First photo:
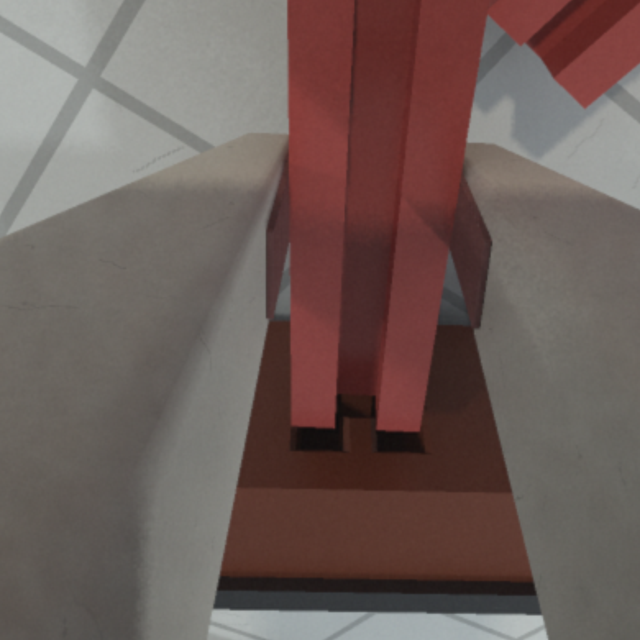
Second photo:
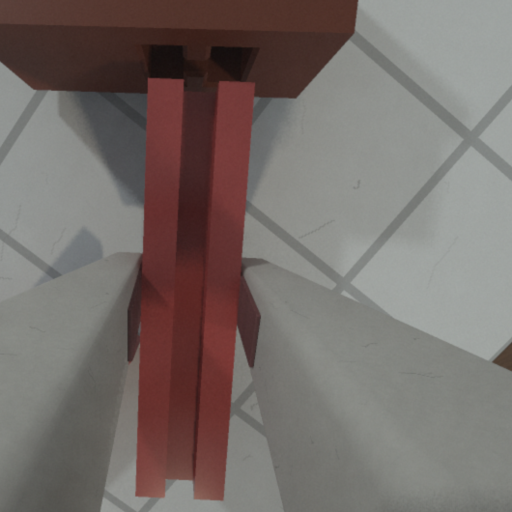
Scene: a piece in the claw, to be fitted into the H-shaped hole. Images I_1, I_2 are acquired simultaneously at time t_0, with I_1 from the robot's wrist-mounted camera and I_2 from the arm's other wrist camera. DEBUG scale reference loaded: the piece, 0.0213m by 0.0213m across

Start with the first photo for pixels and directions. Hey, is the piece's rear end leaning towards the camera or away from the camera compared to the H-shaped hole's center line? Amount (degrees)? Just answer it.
0°
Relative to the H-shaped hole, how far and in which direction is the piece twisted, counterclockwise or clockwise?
It's twisted 2° clockwise.
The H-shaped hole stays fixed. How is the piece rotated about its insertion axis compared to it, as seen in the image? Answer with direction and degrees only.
clockwise 2 degrees
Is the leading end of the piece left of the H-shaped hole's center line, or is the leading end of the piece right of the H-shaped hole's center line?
left
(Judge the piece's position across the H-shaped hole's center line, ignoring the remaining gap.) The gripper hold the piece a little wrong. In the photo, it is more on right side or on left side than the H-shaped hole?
Left side
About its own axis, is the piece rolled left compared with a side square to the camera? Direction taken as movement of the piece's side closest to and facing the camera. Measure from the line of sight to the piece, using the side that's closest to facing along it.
no
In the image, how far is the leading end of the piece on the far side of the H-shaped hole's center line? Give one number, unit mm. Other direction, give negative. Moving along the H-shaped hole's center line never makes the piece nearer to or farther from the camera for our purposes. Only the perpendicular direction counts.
-1.5
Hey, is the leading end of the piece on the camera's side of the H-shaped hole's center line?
yes
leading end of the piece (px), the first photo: (356, 378)
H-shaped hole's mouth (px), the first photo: (359, 395)
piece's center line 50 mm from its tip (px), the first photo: (373, 133)
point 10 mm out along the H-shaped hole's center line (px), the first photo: (362, 358)
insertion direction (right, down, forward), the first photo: [-0.03, 0.82, 0.57]
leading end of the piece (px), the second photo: (198, 96)
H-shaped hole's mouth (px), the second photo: (195, 69)
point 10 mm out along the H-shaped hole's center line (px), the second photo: (193, 116)
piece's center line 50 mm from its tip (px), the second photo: (187, 313)
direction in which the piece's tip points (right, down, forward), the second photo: [0.04, -0.98, -0.18]
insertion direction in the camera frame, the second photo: [0.04, -0.98, -0.19]
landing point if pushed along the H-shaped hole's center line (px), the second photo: (200, 66)
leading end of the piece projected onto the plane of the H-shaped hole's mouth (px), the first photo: (354, 401)
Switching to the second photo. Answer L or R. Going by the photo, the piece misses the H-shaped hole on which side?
R
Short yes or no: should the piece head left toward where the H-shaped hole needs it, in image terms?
Yes
